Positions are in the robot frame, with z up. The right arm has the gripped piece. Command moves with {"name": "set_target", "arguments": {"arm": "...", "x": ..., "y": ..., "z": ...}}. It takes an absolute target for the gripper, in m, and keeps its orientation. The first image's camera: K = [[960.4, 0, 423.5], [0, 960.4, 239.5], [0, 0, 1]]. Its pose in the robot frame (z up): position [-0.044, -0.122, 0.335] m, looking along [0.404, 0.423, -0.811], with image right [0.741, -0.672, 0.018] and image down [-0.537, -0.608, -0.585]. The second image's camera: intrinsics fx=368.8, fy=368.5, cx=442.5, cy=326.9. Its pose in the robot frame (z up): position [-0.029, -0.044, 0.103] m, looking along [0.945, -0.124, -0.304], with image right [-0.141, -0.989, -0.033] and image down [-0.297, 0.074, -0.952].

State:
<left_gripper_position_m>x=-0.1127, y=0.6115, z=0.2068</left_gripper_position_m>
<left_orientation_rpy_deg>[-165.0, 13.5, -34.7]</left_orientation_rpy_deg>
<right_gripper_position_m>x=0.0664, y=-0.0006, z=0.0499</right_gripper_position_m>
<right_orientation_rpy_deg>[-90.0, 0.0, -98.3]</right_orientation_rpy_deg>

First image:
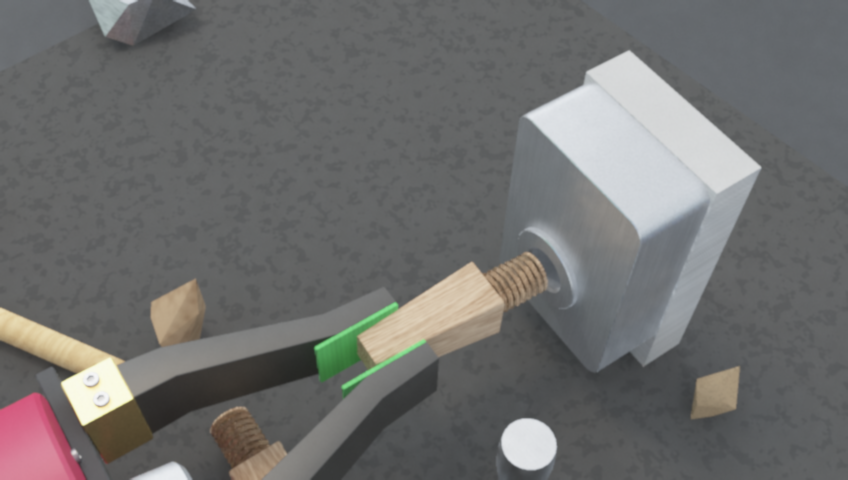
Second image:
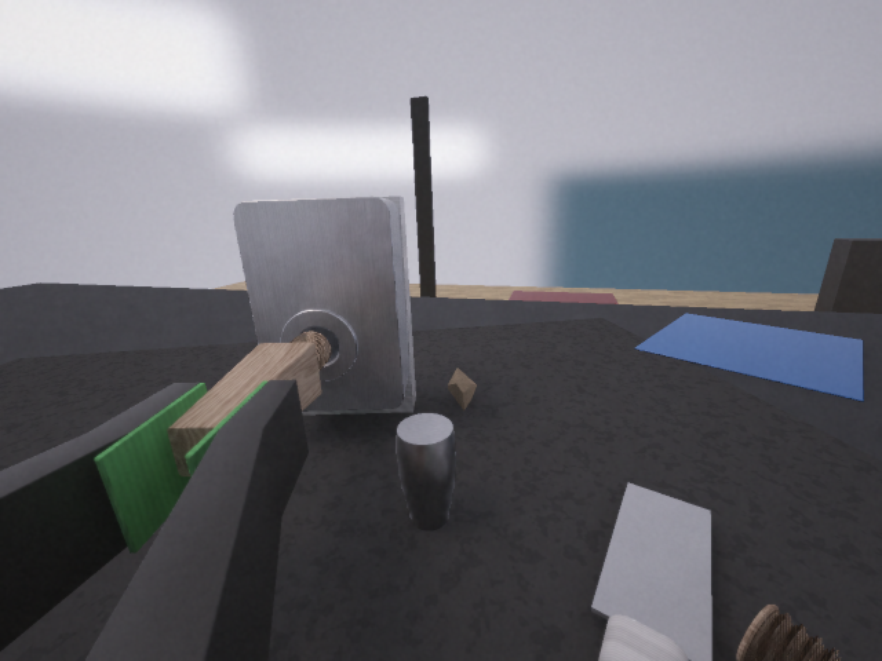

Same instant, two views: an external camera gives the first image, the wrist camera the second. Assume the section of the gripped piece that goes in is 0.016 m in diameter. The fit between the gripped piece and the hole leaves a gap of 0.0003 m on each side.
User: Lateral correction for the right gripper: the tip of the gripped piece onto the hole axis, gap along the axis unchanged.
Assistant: {"name": "set_target", "arguments": {"arm": "right", "x": 0.0662, "y": -0.0017, "z": 0.0497}}
